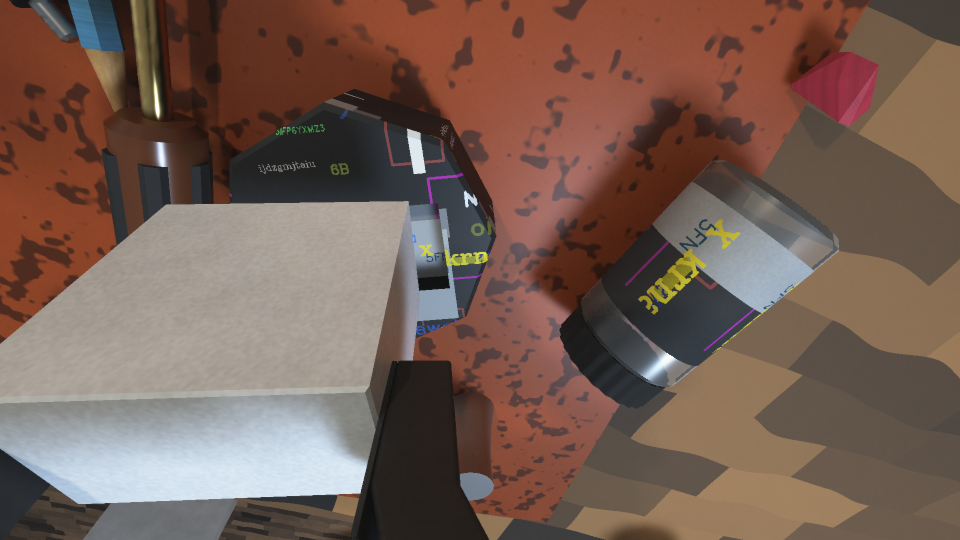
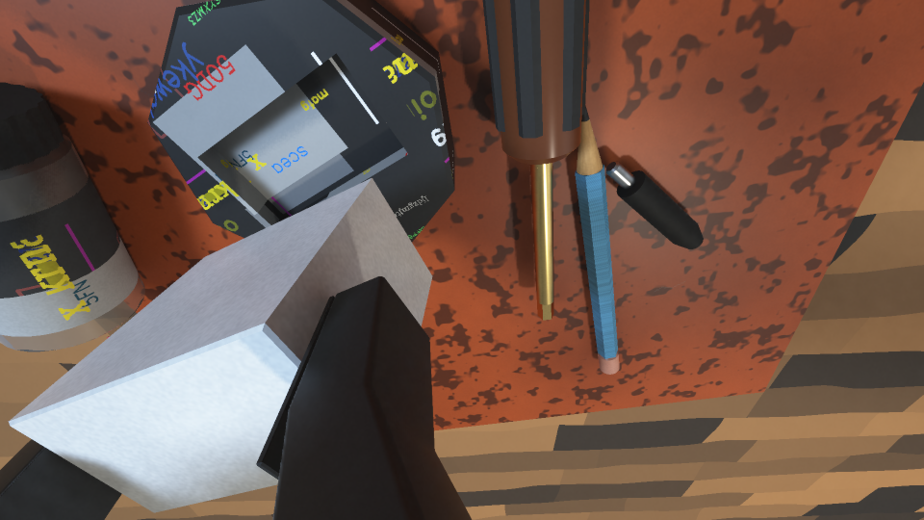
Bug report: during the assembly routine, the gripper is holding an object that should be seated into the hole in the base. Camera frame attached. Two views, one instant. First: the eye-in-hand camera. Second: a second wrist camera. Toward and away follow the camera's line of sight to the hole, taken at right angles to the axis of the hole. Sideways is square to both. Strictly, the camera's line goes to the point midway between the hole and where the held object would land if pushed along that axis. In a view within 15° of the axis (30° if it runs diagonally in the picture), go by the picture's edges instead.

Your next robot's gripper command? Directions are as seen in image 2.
Swing the object's back end 7 degrees to the right and 3 degrees away from the viewer, pivoting on its leading end. Roll it 5 degrees anticlockwise, as seen from its back end. Shift the object 15 mm to the left and 5 mm toward the viewer. Then slide it straight in.
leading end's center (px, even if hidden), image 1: (306,255)
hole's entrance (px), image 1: (362,255)
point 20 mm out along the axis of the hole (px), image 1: (344,292)
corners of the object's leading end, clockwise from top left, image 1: (171,205), (406,202), (417,295), (221,300)
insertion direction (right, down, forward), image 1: [-0.02, -0.50, 0.87]
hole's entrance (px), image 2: (303,155)
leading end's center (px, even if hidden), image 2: (318,265)
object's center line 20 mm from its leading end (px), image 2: (277,324)
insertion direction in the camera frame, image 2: [-0.02, -0.62, 0.78]
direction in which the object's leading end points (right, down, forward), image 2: [0.06, -0.53, 0.85]
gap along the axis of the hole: 30 mm
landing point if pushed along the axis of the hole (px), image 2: (347,199)
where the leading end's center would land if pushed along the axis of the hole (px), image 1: (345,204)
